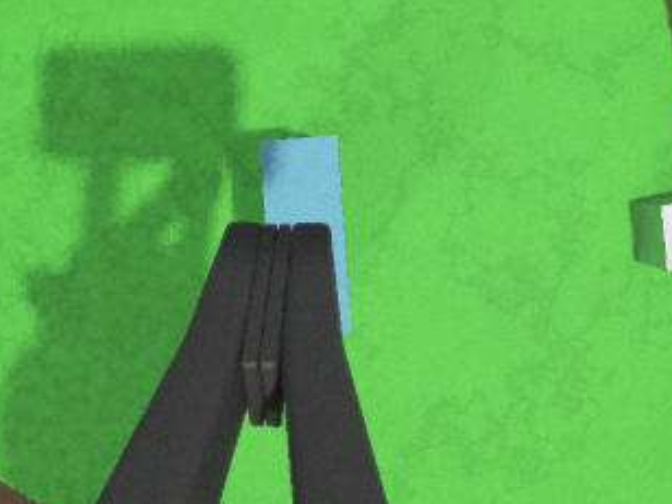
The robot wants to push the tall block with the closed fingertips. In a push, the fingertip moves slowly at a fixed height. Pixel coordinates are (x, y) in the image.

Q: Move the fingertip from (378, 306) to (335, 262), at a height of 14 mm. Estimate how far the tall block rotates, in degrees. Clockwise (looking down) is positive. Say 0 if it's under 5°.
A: 10
